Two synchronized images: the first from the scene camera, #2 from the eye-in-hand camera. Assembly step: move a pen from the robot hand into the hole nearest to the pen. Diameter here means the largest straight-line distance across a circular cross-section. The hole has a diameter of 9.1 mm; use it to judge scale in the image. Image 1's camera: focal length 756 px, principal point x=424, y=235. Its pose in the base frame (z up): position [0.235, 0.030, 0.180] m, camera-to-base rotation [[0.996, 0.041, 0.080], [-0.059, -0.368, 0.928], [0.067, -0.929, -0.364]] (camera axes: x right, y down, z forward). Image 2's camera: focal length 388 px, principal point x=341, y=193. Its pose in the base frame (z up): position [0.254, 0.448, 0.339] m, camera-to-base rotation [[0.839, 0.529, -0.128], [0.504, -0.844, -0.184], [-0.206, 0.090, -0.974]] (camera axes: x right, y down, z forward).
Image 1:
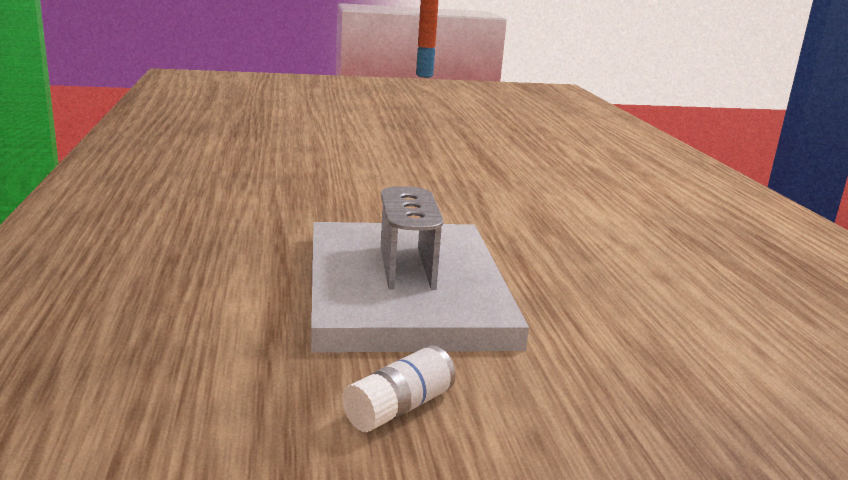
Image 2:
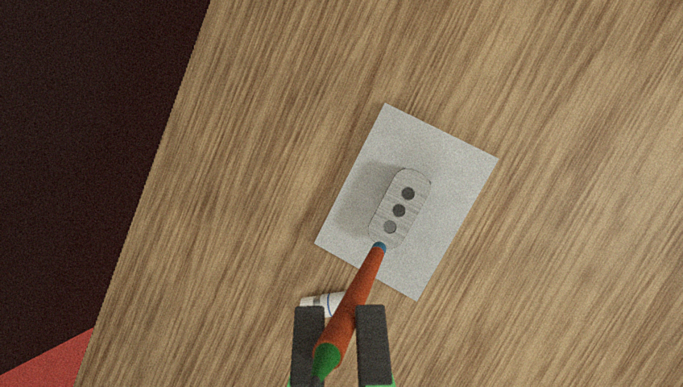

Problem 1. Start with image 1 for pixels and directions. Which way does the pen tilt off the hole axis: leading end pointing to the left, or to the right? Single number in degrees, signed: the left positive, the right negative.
0
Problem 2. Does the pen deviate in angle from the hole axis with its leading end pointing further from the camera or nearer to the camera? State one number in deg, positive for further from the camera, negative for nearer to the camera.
0
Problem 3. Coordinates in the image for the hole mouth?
x=415, y=214
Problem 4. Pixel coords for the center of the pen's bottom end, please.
x=424, y=76
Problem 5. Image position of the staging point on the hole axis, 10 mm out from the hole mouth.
x=416, y=196
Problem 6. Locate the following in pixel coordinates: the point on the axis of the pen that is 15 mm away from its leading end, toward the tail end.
x=426, y=44
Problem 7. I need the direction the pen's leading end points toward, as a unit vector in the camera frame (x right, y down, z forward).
[-0.07, 0.93, 0.36]
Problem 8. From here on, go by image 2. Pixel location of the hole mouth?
x=389, y=227
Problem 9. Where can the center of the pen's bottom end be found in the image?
x=379, y=248
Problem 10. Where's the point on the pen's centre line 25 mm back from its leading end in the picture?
x=374, y=259
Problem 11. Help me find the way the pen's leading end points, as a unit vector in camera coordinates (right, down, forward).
[0.21, -0.09, 0.97]
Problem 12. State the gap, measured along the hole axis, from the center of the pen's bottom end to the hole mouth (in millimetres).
69.9
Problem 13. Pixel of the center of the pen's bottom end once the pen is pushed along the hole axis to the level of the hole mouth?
x=389, y=227
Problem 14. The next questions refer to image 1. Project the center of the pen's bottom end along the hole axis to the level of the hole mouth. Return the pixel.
x=415, y=214
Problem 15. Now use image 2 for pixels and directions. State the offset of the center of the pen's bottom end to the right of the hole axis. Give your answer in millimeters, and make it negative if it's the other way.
0.0
